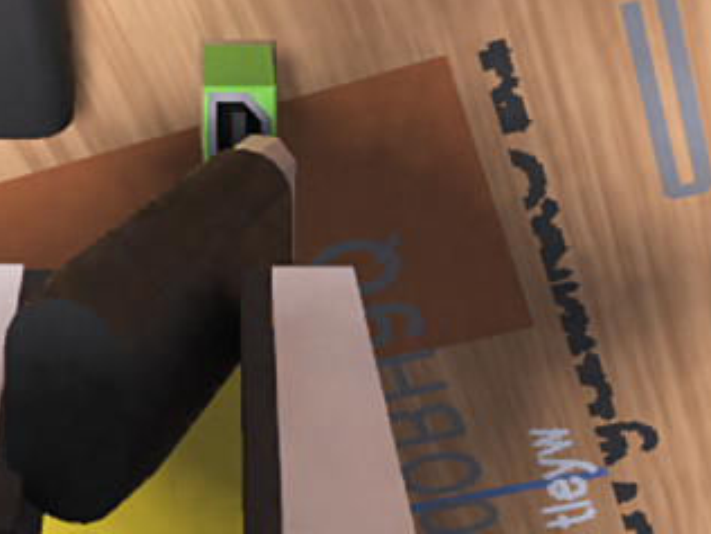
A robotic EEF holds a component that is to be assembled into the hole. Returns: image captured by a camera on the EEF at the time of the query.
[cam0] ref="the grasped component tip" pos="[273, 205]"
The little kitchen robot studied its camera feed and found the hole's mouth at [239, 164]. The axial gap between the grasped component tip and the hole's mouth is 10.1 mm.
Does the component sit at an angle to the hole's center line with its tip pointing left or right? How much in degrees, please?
right, 18.4°

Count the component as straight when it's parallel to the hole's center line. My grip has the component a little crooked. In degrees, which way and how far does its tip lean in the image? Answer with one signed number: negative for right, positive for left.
-18.4°

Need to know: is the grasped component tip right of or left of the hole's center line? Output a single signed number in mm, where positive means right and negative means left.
3

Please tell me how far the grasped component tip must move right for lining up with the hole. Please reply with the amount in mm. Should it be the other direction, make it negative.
-3

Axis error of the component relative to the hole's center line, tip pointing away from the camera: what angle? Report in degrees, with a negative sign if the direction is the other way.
9.0

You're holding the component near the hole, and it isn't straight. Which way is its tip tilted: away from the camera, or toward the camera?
away
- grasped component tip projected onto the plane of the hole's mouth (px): [269, 164]
